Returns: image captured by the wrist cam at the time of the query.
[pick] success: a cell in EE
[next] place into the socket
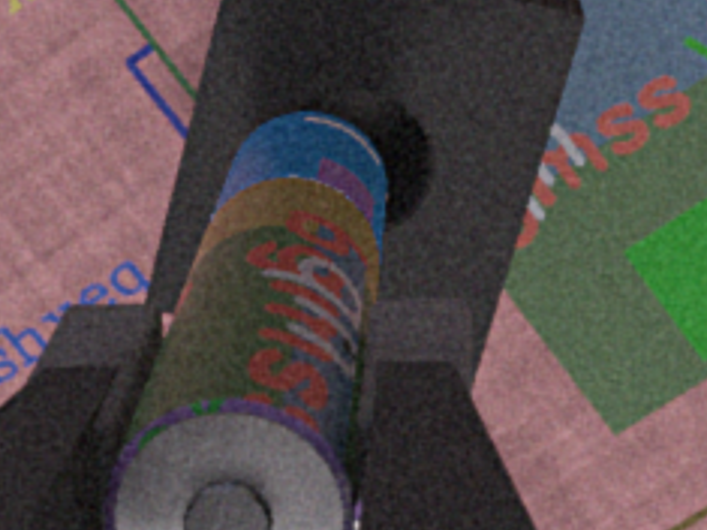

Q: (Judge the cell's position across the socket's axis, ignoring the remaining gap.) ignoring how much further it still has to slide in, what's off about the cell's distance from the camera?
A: it's too close
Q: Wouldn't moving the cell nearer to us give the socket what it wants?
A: No
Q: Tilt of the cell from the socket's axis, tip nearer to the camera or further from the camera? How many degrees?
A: 1.5° further
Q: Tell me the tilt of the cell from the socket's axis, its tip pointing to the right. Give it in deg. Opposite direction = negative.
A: -0.1
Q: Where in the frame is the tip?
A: (308, 185)
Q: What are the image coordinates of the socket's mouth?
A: (354, 162)
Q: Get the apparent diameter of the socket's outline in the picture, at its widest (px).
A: 152
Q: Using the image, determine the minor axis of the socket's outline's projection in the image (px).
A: 142
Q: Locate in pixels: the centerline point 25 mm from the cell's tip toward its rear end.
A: (288, 271)
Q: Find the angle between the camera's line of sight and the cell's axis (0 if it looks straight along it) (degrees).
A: 23.2
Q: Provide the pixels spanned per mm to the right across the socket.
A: 6.9
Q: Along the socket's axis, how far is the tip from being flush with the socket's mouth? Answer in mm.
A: 14.1 mm
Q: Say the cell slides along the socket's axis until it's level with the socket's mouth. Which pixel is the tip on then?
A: (318, 144)
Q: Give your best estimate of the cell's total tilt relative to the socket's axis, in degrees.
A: 1.5
